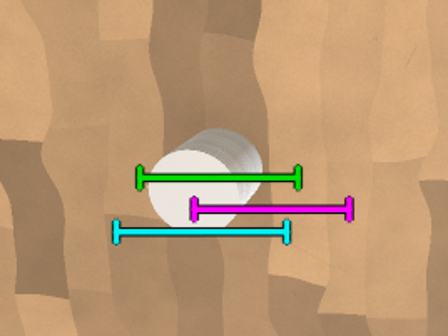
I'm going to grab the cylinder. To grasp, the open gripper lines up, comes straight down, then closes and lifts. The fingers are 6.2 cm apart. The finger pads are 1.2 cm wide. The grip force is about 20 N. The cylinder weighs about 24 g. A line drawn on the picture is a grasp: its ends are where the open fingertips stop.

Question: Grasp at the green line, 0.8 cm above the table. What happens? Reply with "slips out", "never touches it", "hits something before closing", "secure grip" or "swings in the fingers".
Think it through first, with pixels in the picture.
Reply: Open fingertips: (139, 177) and (298, 177)
Way in: clear.
The fingers overlap it by 2.5 cm from their tips.
Width at the pads: 3.1 cm
Once gripped, the pads press on it head-on.
Weight: about 24 g
Center of mass: (209, 179), 0.2 cm horizontally from the middle of where it's gripped
The pads can hold that.
Answer: secure grip
